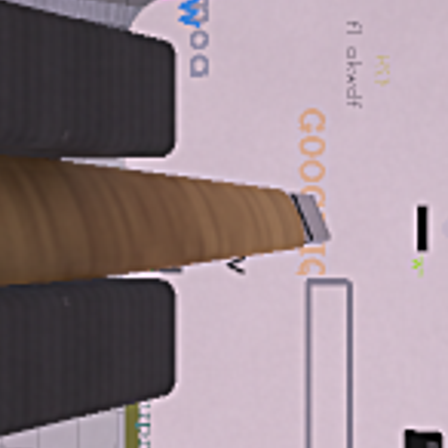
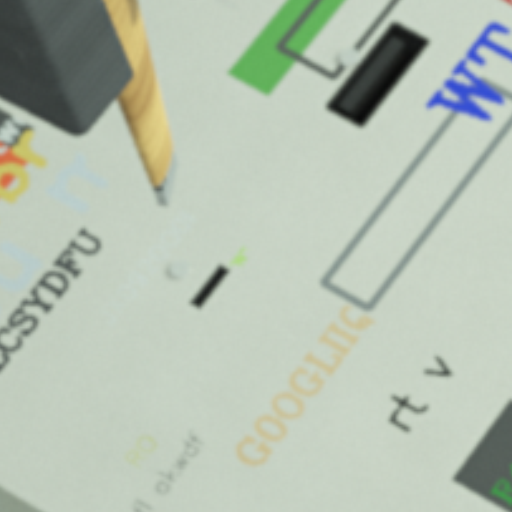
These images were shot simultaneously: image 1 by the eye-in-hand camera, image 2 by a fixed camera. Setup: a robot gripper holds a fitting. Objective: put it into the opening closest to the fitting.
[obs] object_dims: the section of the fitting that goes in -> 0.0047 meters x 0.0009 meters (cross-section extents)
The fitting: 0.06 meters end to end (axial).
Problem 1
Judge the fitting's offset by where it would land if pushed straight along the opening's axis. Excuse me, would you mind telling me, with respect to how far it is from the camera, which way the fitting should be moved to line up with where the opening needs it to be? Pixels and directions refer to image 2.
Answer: Farther from the camera
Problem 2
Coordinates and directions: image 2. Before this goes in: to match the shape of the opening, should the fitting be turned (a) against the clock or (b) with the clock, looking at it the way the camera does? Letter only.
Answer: b
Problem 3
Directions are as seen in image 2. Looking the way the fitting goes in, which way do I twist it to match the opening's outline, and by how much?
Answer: Clockwise, 26°
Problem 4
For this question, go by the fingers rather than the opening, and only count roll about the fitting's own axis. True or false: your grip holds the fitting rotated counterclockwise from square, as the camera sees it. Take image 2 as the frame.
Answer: True
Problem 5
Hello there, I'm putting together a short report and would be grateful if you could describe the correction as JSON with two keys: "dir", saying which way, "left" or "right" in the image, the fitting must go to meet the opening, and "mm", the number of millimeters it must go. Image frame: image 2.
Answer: {"dir": "right", "mm": 0.9}
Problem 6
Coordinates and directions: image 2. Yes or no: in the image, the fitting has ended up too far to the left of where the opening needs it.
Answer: Yes
